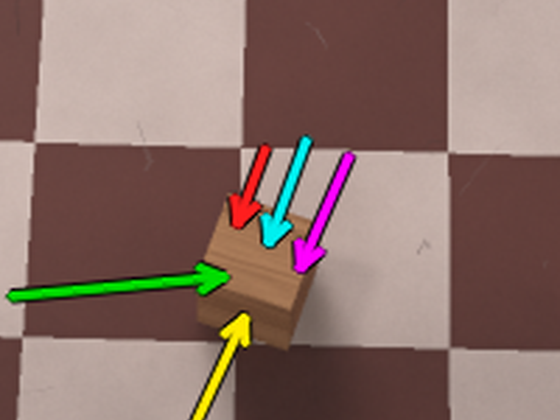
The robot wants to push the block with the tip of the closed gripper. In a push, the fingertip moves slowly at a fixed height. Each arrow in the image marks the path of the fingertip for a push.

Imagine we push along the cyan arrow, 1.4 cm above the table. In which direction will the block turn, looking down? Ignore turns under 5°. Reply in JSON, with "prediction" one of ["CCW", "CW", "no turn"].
{"prediction": "no turn"}
